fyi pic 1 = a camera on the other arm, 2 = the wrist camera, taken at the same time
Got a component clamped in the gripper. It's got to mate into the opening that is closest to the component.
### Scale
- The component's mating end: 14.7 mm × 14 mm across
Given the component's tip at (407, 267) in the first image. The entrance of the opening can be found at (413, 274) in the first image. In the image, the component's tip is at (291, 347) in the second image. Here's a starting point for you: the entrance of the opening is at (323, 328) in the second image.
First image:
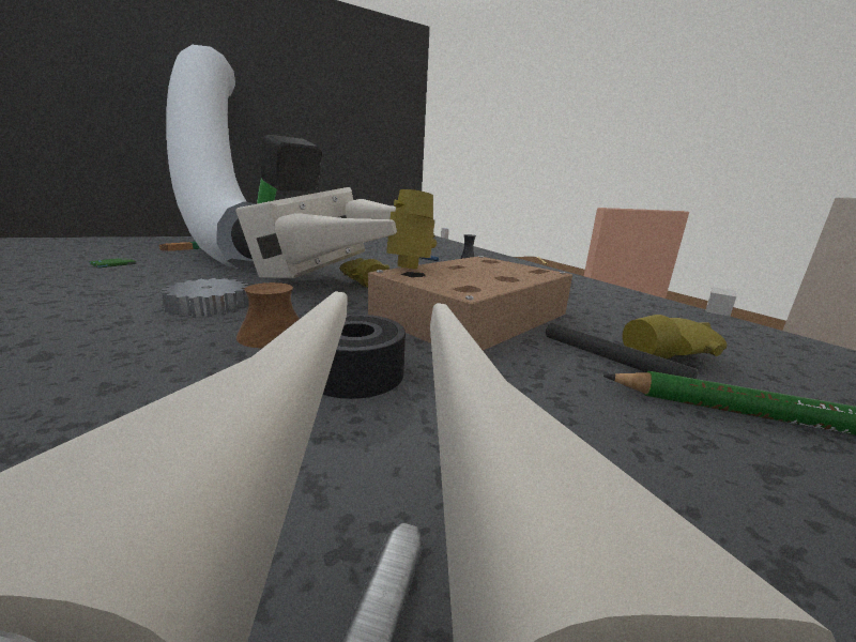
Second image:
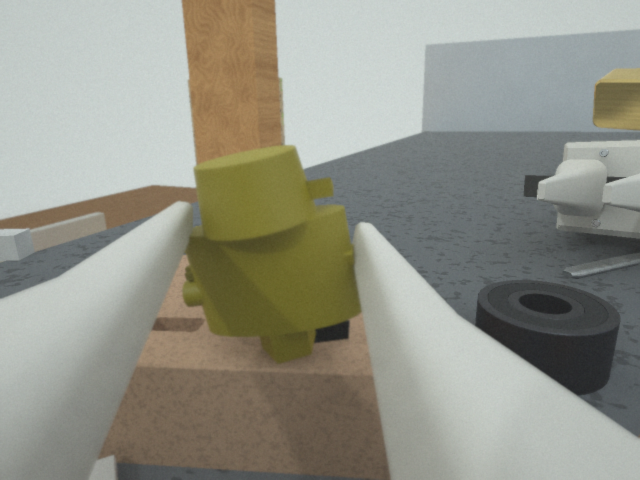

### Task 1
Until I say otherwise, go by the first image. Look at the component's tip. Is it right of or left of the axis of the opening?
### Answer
left

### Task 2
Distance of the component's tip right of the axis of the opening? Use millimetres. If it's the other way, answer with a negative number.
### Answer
-4.2

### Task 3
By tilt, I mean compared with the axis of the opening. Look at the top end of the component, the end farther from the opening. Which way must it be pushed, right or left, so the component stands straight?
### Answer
Left

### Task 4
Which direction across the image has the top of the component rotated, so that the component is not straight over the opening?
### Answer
Right

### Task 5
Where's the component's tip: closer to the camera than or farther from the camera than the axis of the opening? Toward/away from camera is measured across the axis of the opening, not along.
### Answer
farther

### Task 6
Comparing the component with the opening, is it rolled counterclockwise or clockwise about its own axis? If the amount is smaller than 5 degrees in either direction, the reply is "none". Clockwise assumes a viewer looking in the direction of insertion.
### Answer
none

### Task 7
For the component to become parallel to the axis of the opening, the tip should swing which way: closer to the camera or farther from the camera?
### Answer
farther
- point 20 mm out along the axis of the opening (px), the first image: (415, 244)
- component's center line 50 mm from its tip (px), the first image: (416, 194)
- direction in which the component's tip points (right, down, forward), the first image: [-0.13, 0.97, 0.18]
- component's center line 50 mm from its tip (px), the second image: (245, 161)
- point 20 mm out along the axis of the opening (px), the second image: (321, 264)
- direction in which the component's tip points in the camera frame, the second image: [0.19, 0.93, 0.32]
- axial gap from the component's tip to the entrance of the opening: 1.3 mm
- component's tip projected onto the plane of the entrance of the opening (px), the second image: (291, 351)
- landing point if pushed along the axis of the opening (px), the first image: (407, 269)

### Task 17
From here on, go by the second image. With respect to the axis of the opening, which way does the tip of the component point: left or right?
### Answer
right

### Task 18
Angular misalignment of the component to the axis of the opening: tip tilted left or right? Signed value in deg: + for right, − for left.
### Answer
9.6
